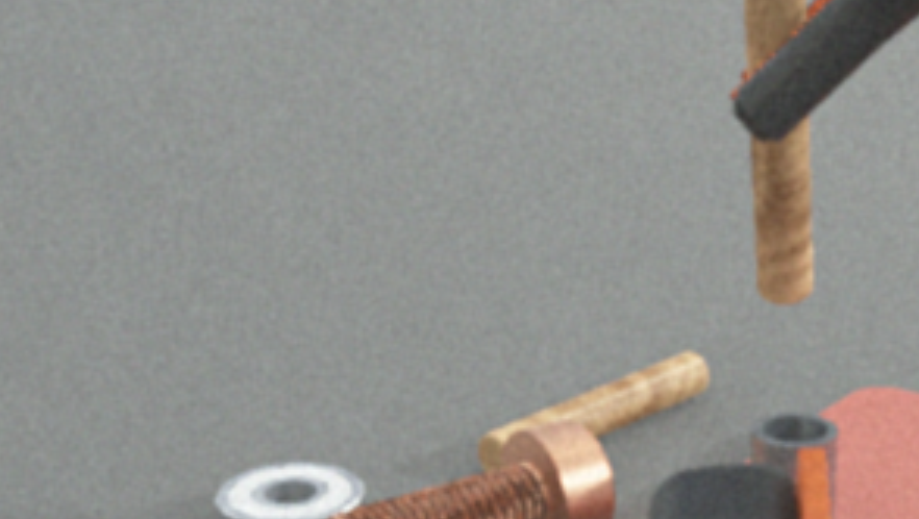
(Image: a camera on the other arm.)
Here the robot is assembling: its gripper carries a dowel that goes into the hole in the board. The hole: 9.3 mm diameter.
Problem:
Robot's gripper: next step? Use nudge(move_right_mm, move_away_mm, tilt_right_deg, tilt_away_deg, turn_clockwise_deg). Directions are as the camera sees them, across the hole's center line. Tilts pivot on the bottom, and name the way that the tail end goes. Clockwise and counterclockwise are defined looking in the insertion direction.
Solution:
nudge(1.9, -1.9, 3, 21, 0)
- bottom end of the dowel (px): [785, 288]
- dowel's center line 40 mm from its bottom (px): [776, 31]
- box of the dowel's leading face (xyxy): [757, 270, 812, 306]
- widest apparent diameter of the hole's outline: 67 px
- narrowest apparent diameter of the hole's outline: 26 px
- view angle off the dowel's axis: 50°
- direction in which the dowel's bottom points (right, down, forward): [0.06, 0.66, 0.74]
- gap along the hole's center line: 1.97 cm
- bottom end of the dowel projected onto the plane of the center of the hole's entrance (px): [780, 423]
